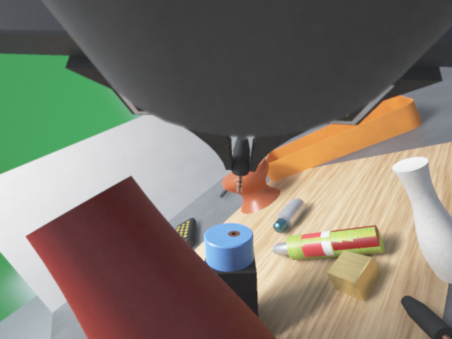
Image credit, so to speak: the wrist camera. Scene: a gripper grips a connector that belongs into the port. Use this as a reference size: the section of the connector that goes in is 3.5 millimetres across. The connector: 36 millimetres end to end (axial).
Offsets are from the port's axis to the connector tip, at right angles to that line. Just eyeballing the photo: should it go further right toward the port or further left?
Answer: It should go further left.
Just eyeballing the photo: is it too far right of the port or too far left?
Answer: It's too far right.
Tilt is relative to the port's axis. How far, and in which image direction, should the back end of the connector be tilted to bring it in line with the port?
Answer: 5° to the left
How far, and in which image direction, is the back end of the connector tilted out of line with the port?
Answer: 5° to the right
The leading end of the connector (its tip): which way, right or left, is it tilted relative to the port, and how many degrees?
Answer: Left, 5°
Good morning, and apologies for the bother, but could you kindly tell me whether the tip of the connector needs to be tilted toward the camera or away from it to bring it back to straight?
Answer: Toward
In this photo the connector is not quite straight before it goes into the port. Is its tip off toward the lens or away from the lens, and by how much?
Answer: Away from the lens, 12°
